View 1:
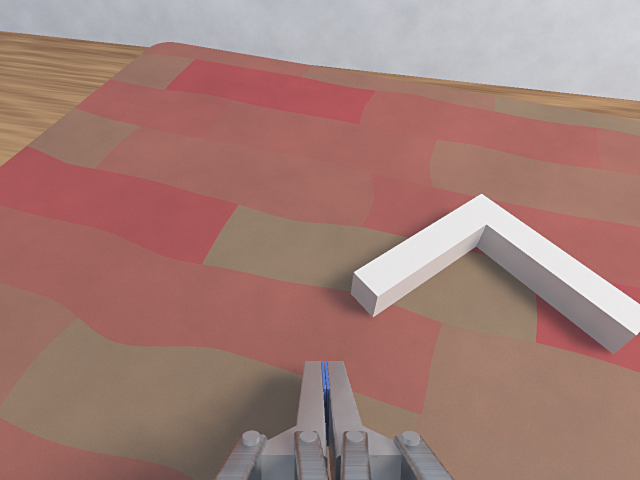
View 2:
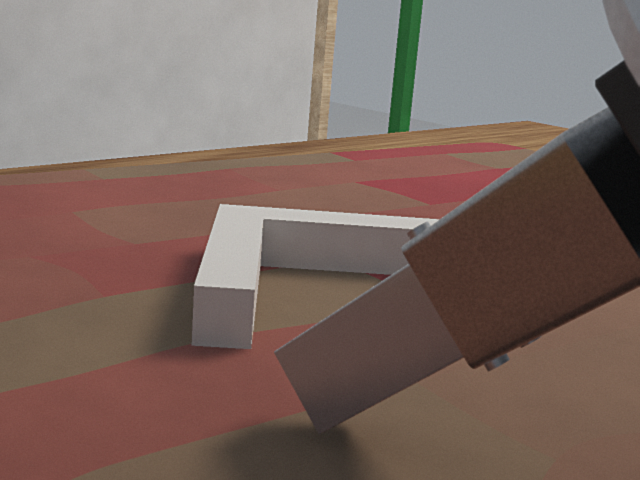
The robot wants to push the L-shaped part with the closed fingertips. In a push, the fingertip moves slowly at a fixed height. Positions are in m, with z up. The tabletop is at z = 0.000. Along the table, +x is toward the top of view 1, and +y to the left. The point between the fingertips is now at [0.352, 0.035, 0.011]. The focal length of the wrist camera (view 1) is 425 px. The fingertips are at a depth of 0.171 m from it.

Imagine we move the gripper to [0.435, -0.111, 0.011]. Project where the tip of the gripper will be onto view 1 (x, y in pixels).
[594, 238]

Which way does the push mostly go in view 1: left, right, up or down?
right

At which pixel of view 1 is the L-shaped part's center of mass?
[487, 262]

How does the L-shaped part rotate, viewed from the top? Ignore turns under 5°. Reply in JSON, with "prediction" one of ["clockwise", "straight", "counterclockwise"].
{"prediction": "counterclockwise"}
